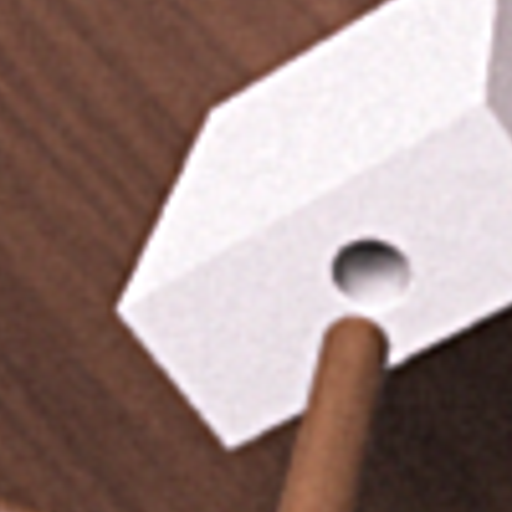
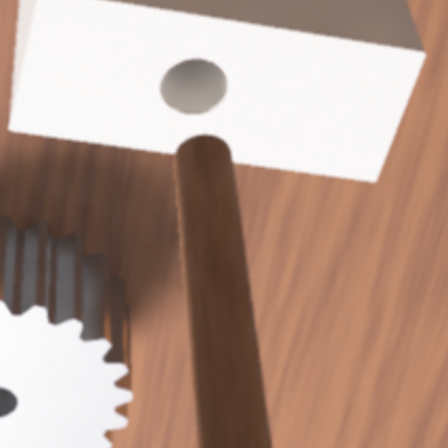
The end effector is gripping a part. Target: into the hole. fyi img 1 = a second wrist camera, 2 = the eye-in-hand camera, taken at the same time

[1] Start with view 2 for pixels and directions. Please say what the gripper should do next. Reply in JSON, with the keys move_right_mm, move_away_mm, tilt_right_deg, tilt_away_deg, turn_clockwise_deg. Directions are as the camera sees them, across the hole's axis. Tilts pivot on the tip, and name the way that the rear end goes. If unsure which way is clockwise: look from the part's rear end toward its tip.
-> {"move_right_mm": -0.1, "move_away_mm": 0.0, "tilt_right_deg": 0, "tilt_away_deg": 0, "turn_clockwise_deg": 0}
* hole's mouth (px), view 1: (371, 275)
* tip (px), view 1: (356, 344)
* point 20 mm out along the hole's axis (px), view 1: (347, 388)
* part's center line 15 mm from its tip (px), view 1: (335, 440)
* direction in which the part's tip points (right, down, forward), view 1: [0.17, -0.39, 0.91]
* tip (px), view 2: (203, 156)
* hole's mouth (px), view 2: (195, 86)
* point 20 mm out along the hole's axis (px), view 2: (207, 200)
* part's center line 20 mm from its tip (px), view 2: (217, 288)
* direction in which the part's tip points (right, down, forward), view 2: [-0.10, -0.53, 0.84]
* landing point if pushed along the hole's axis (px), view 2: (195, 86)
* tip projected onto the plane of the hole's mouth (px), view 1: (371, 275)
